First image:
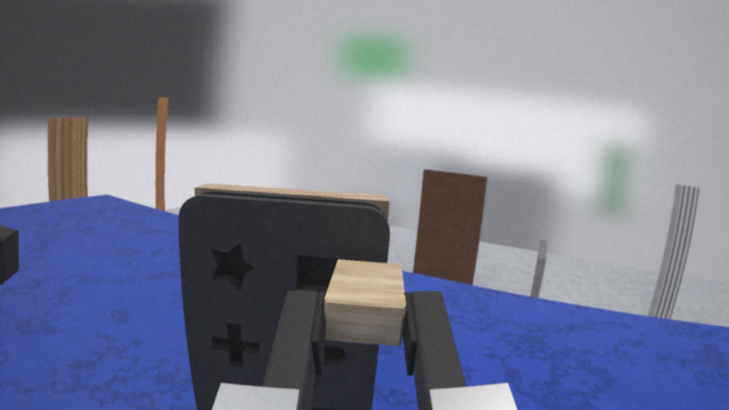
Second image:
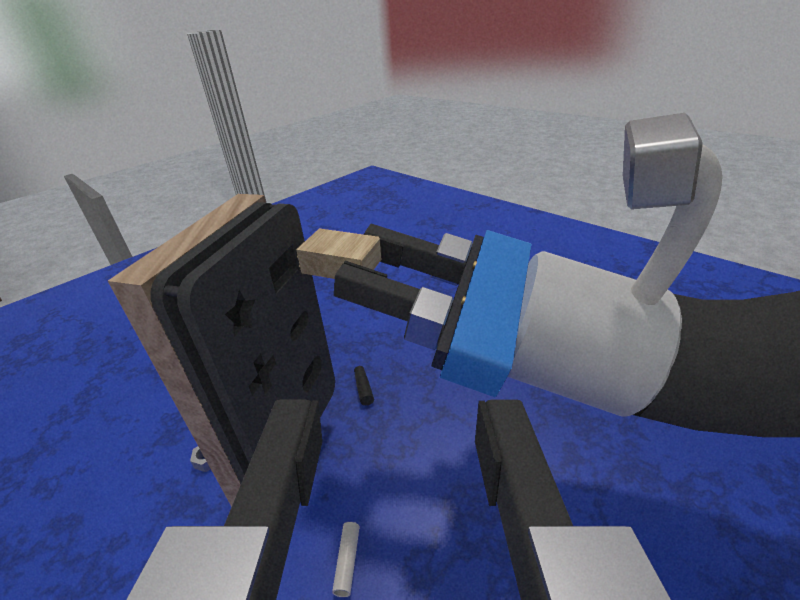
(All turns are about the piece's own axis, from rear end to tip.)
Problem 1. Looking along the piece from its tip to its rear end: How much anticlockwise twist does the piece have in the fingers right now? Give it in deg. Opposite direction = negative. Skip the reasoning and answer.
3.6
